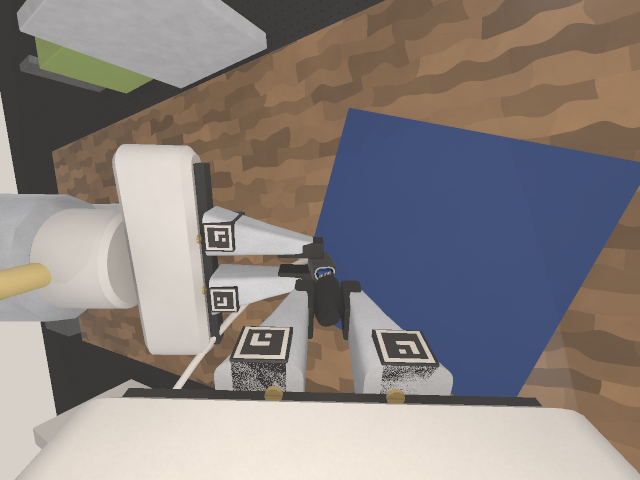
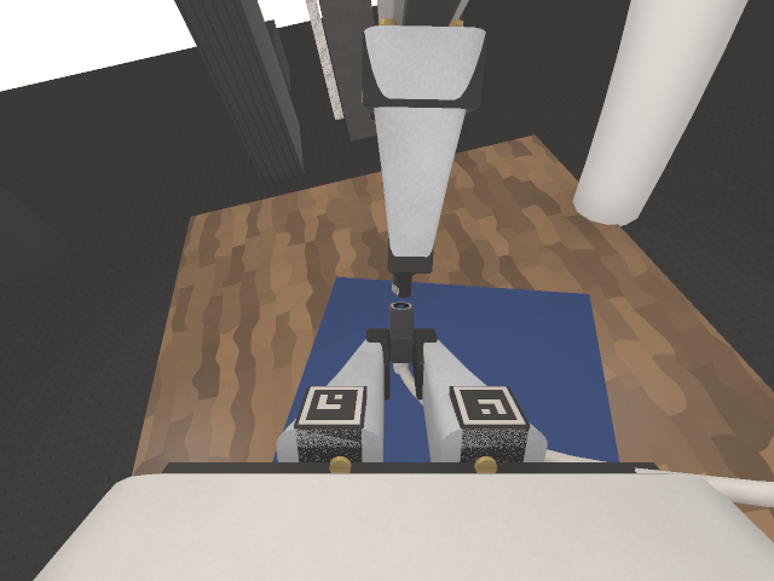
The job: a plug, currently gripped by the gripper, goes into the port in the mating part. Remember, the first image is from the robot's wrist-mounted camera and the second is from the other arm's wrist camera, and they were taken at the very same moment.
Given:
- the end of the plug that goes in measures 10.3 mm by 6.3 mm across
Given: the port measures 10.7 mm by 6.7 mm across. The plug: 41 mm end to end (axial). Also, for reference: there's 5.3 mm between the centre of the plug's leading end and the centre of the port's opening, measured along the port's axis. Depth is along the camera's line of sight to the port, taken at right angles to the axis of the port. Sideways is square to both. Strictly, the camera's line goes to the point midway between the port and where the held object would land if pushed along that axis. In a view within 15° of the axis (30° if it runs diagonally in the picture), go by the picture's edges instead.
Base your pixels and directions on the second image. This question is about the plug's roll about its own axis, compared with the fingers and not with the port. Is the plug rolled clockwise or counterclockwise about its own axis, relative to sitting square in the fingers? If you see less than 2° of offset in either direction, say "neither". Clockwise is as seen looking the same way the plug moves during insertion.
Counterclockwise
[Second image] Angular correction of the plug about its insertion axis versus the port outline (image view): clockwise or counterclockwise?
clockwise
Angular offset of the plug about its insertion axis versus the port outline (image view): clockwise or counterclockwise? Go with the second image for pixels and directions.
counterclockwise
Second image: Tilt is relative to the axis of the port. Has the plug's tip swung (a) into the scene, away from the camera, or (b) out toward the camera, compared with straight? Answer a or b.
a
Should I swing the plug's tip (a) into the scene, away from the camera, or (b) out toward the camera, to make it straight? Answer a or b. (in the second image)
b
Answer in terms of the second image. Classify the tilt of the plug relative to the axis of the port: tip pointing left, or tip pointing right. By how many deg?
Left, 1.4°
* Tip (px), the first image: (326, 277)
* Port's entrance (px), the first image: (324, 273)
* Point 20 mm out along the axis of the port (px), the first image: (332, 288)
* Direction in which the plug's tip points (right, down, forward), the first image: [0.00, -0.32, 0.95]
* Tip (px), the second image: (401, 293)
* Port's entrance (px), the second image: (401, 305)
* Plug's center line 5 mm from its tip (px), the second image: (402, 282)
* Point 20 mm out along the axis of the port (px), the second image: (401, 258)
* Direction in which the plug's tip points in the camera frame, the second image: [-0.02, 0.93, 0.37]
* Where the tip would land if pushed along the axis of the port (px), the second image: (401, 305)
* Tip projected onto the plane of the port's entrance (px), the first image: (324, 273)
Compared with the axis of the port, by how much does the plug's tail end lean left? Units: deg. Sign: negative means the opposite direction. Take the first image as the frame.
10.1
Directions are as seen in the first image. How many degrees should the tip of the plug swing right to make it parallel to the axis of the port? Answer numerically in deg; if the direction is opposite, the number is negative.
-10.1
